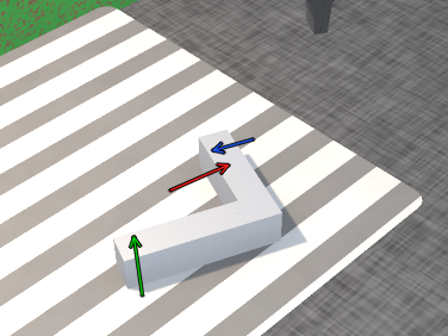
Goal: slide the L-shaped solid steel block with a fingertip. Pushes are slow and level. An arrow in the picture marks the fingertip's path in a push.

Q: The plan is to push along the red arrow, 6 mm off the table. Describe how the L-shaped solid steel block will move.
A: It slides, and turns clockwise by about 20° (seen from above).
